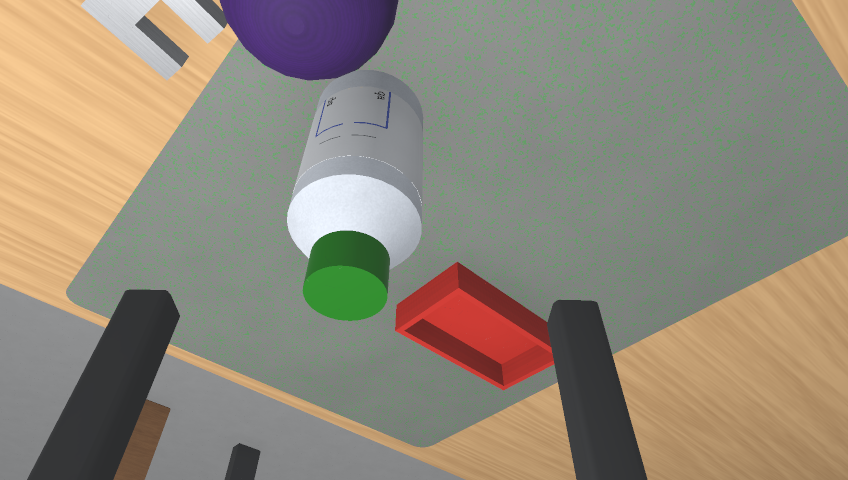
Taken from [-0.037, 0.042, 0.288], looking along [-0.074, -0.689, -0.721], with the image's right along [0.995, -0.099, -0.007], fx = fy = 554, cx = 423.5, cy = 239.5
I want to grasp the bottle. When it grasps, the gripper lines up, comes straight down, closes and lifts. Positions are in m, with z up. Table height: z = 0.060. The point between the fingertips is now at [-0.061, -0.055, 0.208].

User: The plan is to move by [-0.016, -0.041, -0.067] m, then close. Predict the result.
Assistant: It's held firmly, and lifts cleanly.

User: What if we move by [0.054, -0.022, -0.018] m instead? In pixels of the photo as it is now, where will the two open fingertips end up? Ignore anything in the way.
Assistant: [422, 292] and [732, 299]

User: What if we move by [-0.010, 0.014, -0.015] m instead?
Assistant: [130, 216] and [497, 226]

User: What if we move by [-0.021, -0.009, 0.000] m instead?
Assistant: [107, 331] and [458, 339]

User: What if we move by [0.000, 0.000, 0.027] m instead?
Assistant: [131, 409] and [570, 418]
